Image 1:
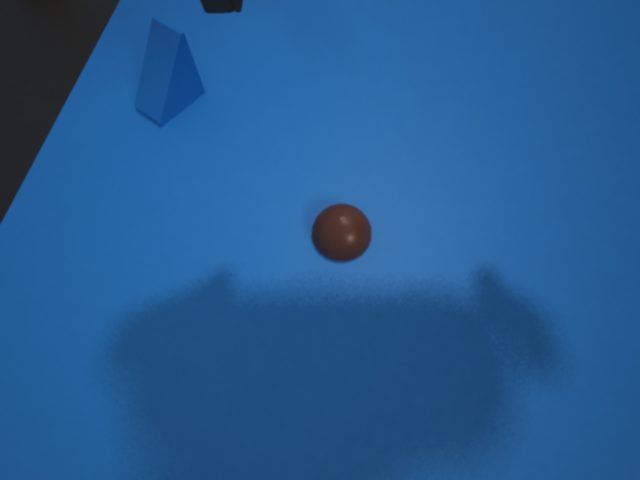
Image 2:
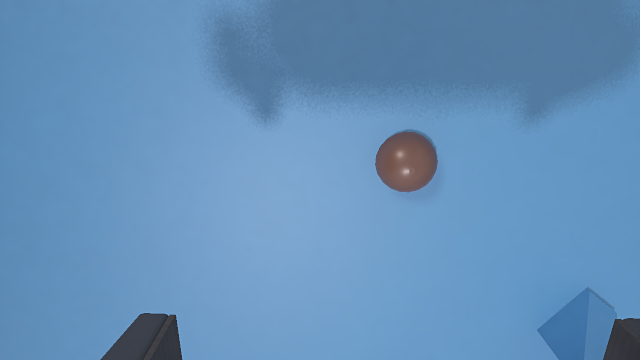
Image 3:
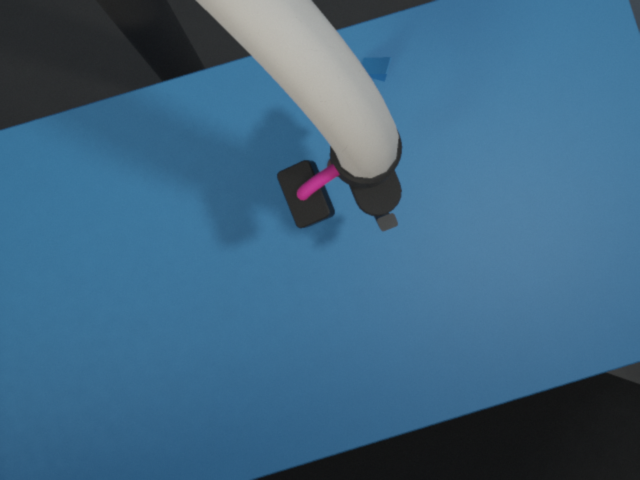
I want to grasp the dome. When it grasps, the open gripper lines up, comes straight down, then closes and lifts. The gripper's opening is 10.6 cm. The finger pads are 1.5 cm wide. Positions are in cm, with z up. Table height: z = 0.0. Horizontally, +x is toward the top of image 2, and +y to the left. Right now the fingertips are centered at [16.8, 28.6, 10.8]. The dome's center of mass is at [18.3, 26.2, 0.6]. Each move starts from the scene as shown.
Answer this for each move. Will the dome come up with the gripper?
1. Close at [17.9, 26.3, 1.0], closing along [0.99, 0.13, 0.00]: No.
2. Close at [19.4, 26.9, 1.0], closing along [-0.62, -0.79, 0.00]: No.
